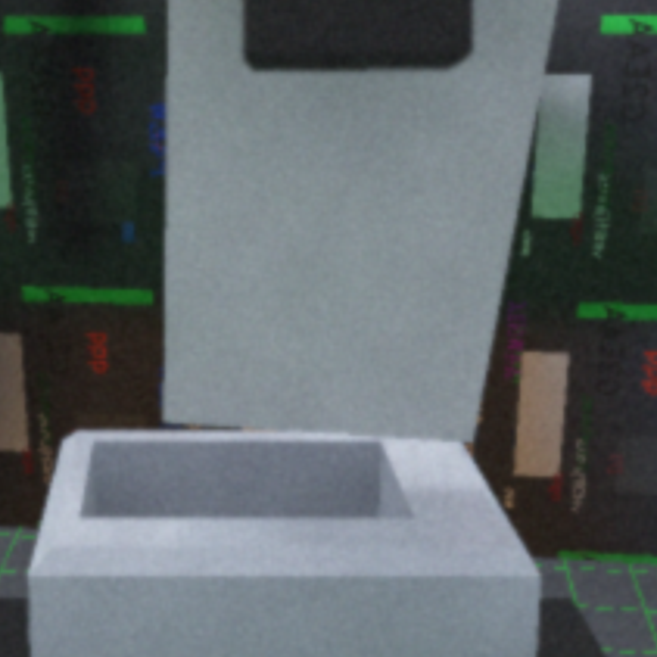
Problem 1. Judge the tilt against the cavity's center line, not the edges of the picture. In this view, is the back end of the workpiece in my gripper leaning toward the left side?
No
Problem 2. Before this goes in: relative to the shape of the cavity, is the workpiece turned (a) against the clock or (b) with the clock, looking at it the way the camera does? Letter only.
b
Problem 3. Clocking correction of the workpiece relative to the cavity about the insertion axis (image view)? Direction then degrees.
CCW 4 deg
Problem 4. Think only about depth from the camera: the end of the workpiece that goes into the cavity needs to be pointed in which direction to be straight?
Toward the camera
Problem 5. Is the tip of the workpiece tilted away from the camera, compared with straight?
Yes
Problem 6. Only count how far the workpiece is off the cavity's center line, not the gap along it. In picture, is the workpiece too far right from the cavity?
Yes
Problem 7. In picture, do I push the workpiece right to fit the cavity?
No
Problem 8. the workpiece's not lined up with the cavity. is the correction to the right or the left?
to the left
